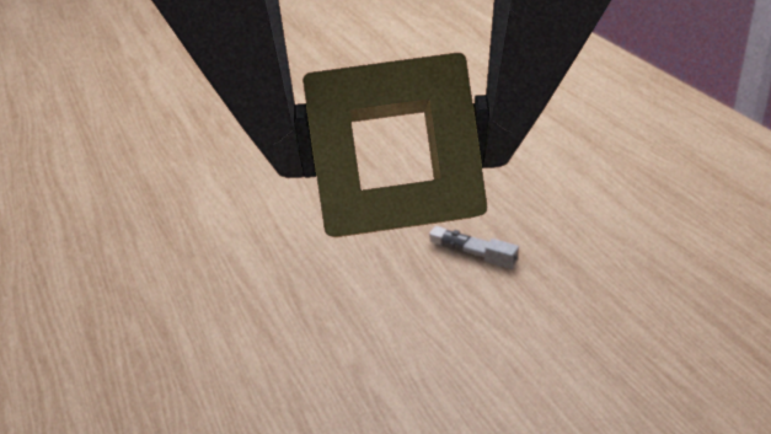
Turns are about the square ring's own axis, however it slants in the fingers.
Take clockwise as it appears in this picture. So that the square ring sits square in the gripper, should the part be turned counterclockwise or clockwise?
Clockwise
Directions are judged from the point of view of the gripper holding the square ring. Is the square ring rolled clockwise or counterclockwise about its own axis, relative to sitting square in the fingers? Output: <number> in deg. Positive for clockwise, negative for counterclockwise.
-5
